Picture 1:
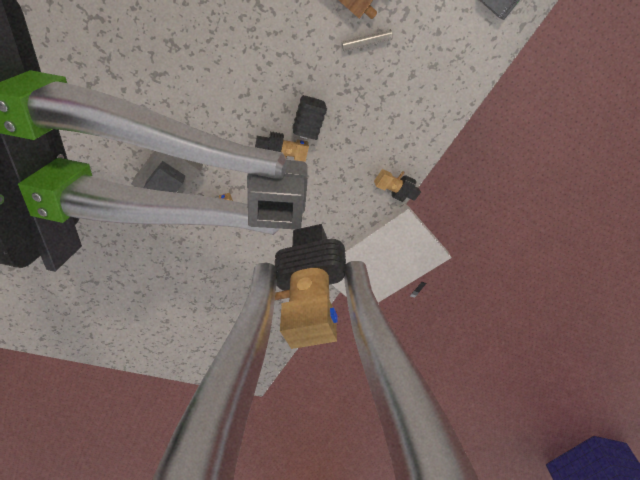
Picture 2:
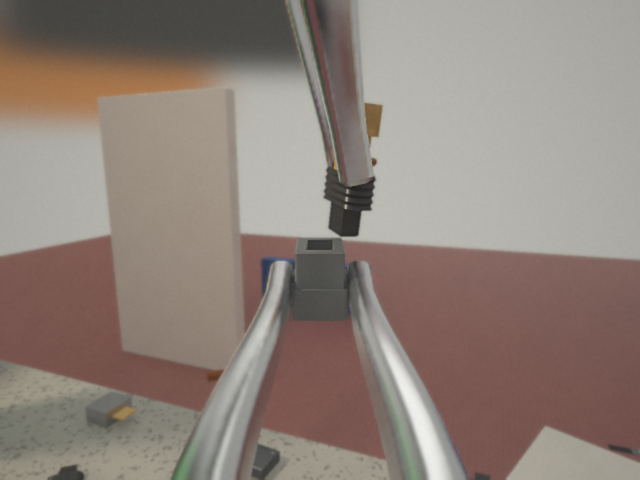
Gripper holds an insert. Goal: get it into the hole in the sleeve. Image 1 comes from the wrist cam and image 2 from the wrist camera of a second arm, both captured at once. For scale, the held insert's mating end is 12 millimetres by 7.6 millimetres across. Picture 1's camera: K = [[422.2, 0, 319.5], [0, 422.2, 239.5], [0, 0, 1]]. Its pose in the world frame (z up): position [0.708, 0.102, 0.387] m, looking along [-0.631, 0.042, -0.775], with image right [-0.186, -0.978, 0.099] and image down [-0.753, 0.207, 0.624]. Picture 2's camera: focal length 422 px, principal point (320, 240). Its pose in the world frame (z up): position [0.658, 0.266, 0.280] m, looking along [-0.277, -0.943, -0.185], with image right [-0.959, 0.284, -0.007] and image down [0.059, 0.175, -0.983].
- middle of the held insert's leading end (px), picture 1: (310, 233)
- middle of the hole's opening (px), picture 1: (275, 211)
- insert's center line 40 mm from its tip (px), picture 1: (309, 315)
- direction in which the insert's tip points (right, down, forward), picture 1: [-0.01, -0.70, 0.71]
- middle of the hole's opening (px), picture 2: (319, 244)
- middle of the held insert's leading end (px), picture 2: (342, 232)
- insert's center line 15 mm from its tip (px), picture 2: (347, 194)
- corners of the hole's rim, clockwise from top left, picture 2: (307, 239), (332, 239), (333, 249), (306, 249)
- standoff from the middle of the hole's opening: 0.7 mm
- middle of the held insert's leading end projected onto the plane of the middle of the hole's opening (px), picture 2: (342, 234)
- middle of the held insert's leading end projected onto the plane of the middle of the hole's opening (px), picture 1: (310, 231)
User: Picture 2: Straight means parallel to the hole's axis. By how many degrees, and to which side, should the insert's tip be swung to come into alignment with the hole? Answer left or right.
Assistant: 6 degrees, right
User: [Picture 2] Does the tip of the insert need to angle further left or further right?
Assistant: Further right
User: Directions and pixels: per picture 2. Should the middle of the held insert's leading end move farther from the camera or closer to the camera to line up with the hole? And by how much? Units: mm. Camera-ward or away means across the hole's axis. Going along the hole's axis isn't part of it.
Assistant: closer, 14.7 mm
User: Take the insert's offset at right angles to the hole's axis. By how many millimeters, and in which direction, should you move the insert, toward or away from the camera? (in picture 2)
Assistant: 14.7 mm toward the camera
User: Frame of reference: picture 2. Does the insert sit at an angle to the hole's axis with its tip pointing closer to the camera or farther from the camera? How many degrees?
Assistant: 0°
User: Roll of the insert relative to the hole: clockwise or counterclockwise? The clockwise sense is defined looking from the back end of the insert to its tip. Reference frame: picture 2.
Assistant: counterclockwise
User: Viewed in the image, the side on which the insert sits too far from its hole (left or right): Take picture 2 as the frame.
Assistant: Right
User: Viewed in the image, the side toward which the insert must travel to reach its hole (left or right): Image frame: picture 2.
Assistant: Left
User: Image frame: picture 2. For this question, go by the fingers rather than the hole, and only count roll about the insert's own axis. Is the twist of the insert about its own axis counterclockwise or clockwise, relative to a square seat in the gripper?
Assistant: counterclockwise
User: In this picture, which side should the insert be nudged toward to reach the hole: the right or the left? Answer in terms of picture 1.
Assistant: It should be nudged toward the left.
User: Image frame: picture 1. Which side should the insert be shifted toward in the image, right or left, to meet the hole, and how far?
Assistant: Left, 14.1 mm
